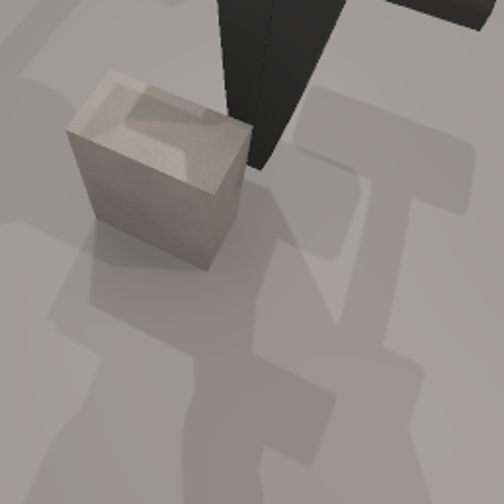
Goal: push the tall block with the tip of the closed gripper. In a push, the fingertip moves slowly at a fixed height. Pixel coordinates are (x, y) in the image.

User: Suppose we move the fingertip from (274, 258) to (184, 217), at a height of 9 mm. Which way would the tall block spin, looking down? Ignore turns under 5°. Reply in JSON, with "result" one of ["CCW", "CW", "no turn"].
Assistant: {"result": "no turn"}
